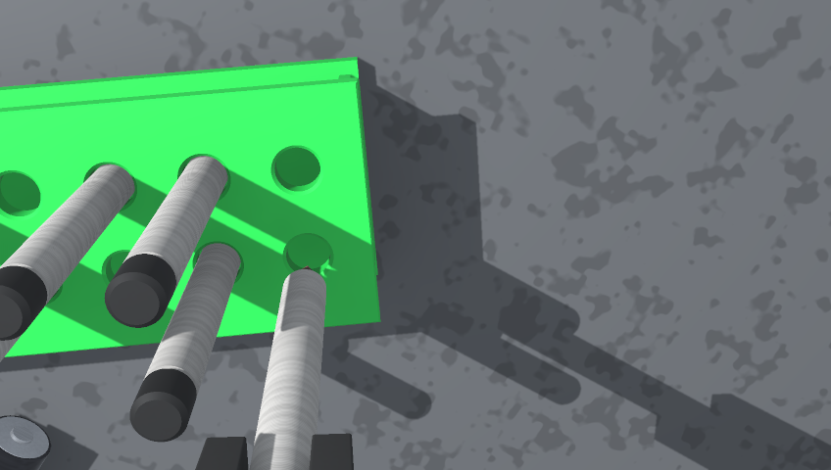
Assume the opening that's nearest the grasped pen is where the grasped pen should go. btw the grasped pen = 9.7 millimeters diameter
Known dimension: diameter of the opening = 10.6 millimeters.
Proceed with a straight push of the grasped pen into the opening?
No. Shift the grasped pen 1.5 mm to the near side. Then guide it straight in.
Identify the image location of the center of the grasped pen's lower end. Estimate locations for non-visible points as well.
(307, 267)
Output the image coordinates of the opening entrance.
(308, 256)
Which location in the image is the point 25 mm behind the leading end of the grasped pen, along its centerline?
(301, 312)
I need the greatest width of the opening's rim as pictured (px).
45 px
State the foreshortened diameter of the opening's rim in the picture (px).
41 px
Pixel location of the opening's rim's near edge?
(311, 236)
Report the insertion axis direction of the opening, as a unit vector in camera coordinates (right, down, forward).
[-0.06, -0.34, 0.94]
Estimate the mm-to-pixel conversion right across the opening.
4.2
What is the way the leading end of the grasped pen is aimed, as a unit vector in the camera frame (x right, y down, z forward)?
[-0.07, -0.34, 0.94]
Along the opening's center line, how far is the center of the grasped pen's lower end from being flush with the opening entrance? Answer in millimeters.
3.4 mm
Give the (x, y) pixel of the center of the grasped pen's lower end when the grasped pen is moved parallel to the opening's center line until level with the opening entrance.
(308, 262)
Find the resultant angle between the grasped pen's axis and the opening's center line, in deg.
0°
